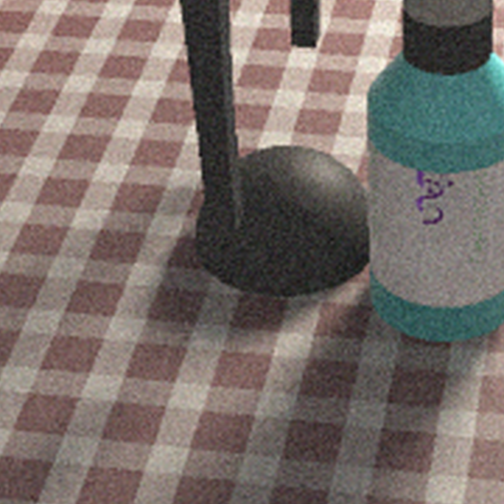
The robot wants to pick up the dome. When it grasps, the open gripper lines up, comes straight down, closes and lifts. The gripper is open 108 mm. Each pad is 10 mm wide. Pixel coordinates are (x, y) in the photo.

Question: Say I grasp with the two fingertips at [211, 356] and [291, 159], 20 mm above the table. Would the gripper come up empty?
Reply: Yes
